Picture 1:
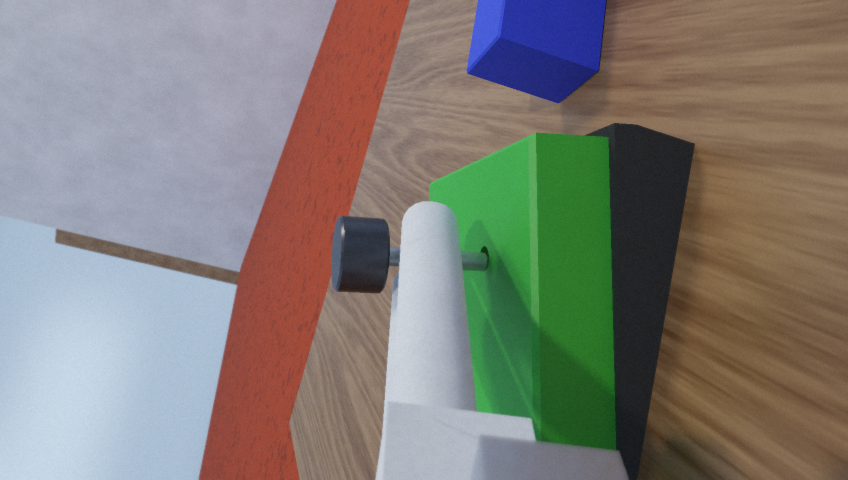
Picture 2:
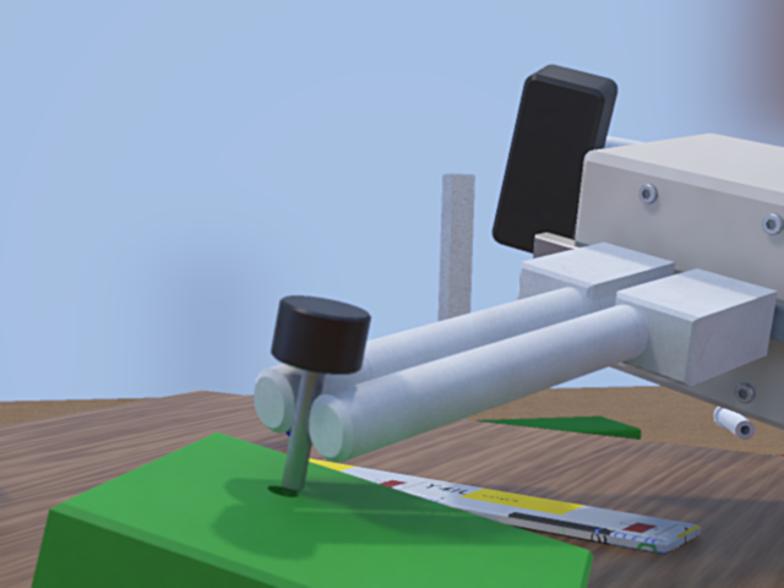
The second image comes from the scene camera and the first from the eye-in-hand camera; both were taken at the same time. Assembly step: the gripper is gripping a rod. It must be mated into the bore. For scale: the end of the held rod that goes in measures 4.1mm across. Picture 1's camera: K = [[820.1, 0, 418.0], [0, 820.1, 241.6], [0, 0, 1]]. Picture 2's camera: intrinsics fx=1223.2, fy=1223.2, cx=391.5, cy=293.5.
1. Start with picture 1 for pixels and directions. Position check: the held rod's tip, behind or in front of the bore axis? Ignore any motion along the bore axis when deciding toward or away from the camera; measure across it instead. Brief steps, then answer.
Picture 1: tip at [486, 262], bore at [484, 258]
Picture 2: tip at [292, 489], bore at [283, 491]
Let g be the gap along the axis, d the offset away from picture 1's camera, and s the offset downward in picture 1
s ≈ 0.8 mm
In picture 1 it looks -0.6 mm out along the axis: 0.93 g + 0.37 d = -0.6
In picture 2 it looks 0.8 mm out along the axis: 0.96 g - 0.27 d - 0.09 s = 0.8
Solving: g = 0.3 mm, d = -2.3 mm
Answer: in front
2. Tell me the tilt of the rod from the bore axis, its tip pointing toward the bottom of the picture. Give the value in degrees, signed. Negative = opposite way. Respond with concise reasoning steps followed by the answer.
Tip at [486, 262]
30 mm back along its center line: [351, 254]
If it were straight, that would be at [352, 260]
The difference has a component of 6.5 px toward the top of the picture
At about 4.77 px/mm, that's 6.5 / 4.77 = 1.4 mm
Its tail end leans asin(1.4 / 30) = 3° that way, so its tip points toward the bottom of the picture
Answer: 3
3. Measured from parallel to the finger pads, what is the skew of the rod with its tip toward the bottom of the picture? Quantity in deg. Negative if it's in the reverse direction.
1
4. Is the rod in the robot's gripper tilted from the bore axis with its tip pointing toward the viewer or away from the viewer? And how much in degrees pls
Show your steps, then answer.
Tip at [486, 262]
30 mm back along its center line: [351, 254]
If it were straight, that would be at [352, 260]
The difference has a component of 2.1 px away from the viewer
At about 1.03 px/mm, that's 2.1 / 1.03 = 2.0 mm
Its tail end leans asin(2.0 / 30) = 4° that way, so its tip points toward the viewer
Answer: toward, 4°
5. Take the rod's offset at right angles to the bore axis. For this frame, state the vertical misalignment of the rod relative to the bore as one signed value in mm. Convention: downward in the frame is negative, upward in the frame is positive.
-0.8 mm
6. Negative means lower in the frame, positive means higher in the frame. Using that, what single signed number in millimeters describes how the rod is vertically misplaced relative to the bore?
-0.8 mm
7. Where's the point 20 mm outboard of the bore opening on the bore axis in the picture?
[397, 257]
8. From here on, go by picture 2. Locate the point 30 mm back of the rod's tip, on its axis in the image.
[322, 323]
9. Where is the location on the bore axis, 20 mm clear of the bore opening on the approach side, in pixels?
[311, 381]
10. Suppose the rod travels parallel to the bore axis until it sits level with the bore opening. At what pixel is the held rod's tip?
[291, 490]
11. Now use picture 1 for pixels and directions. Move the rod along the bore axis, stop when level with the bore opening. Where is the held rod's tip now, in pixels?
[487, 262]
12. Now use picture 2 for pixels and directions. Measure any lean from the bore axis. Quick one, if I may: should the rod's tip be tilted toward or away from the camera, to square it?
Toward
